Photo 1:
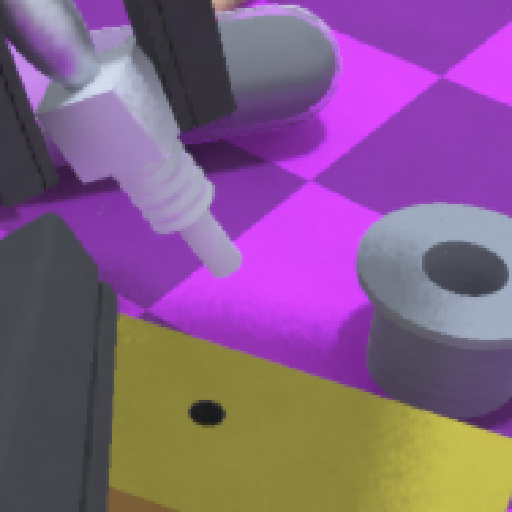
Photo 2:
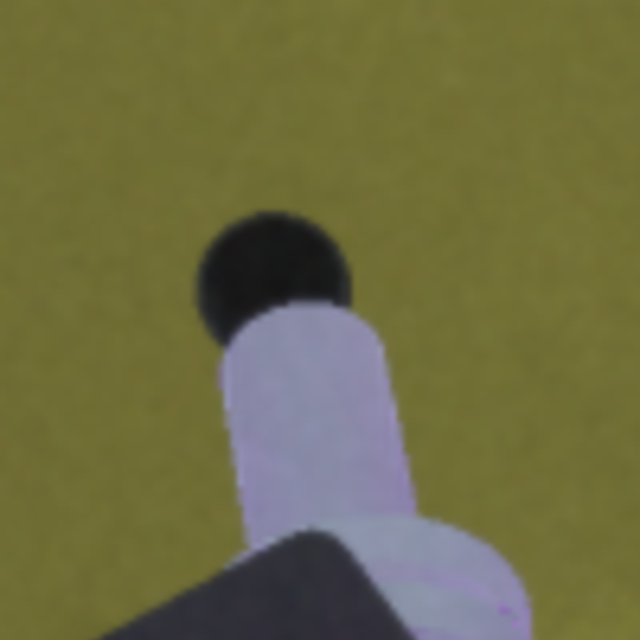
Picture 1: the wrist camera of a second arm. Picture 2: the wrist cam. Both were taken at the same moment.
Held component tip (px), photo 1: [227, 265]
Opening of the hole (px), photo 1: [206, 413]
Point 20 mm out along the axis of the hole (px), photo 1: [219, 308]
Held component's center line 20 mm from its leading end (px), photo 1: [146, 159]
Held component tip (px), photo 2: [301, 362]
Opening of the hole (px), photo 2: [273, 290]
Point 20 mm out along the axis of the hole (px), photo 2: [268, 351]
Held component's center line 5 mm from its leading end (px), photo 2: [324, 482]
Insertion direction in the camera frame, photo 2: [-0.04, -0.17, 0.98]
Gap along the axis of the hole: 28 mm
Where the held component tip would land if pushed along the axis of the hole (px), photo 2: [303, 273]
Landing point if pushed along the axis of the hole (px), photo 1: [209, 418]
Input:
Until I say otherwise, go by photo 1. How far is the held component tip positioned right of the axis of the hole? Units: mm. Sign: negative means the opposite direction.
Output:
0
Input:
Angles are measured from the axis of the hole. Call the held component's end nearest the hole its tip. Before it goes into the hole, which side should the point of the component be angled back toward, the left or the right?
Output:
It should be angled back toward the left.
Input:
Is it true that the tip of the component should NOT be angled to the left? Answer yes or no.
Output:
no
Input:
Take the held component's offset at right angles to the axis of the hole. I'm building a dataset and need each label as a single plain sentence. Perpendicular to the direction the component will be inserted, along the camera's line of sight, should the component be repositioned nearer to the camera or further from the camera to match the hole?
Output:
It should be repositioned further from the camera.
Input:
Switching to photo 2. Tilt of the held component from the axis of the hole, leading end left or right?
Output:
Left
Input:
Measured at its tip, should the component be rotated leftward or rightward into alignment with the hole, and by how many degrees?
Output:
Rightward, 7°
